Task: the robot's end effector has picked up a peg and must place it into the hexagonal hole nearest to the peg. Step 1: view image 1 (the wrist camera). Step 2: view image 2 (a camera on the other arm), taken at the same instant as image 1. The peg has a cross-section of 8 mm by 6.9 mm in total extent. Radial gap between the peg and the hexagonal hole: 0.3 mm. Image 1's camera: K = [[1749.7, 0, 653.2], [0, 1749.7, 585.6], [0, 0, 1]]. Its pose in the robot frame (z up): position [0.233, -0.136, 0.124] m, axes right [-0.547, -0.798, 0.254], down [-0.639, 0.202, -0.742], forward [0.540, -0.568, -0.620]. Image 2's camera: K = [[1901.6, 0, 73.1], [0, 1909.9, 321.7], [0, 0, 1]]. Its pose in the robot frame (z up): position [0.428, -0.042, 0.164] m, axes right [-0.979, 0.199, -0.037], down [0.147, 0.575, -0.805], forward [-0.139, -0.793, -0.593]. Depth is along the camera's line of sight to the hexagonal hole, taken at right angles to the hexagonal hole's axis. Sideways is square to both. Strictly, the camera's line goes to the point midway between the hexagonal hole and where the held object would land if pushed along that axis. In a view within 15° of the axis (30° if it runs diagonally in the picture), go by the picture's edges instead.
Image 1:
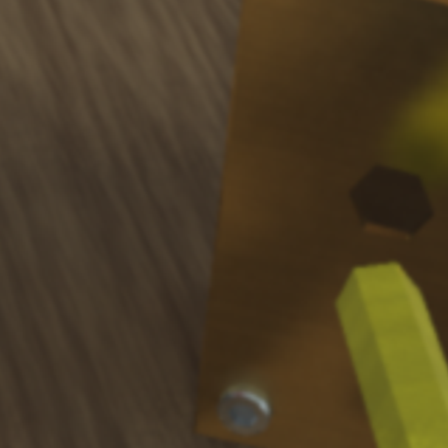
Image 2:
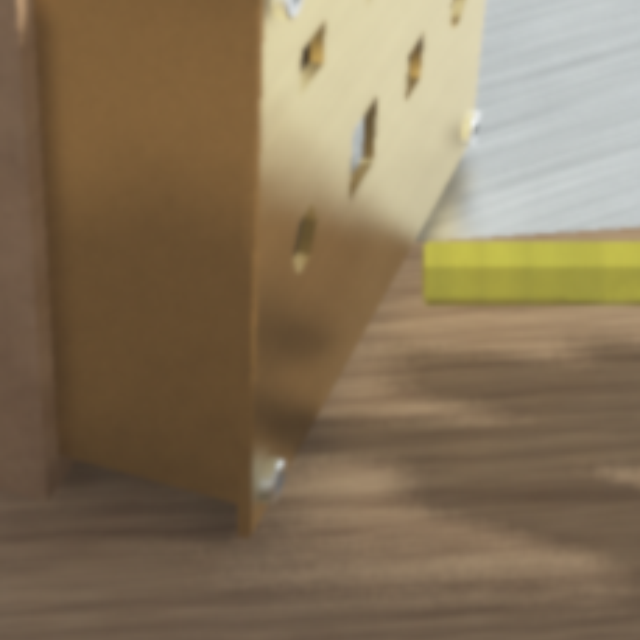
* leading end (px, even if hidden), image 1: [377, 295]
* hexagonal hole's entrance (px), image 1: [391, 203]
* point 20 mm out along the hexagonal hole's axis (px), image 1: [359, 304]
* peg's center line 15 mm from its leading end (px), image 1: [405, 382]
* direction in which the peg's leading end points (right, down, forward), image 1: [-0.28, -0.64, 0.72]
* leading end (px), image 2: [423, 273]
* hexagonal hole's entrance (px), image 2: [305, 239]
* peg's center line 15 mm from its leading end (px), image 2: [553, 273]
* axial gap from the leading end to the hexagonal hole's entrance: 14.4 mm
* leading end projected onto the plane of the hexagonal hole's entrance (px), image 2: [307, 248]
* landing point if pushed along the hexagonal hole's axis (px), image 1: [399, 223]
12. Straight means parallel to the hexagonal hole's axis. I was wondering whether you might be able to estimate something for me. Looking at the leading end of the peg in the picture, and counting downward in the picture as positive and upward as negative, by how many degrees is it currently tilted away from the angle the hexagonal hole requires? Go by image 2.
+12°
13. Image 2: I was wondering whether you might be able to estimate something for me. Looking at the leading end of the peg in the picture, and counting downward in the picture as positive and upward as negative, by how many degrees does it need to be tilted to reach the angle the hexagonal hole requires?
-12°
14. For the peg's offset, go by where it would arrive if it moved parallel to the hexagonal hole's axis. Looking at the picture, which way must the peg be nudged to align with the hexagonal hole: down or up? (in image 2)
Up
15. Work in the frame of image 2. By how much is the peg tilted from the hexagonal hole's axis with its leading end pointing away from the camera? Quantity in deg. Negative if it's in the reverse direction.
-14
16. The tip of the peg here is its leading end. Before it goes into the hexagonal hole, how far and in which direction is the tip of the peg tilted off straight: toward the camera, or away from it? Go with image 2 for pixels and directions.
14° toward the camera
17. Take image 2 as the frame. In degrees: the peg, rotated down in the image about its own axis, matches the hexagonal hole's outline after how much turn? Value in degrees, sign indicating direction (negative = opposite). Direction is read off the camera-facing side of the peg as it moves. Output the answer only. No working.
-14
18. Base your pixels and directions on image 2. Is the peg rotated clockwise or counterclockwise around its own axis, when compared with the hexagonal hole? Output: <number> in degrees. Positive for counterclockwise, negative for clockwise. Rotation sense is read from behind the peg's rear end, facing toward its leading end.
14
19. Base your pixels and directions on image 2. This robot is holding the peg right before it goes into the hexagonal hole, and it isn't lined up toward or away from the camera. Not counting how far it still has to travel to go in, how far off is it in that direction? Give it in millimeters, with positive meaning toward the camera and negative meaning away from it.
-2.1 mm
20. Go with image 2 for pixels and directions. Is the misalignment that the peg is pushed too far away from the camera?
Yes
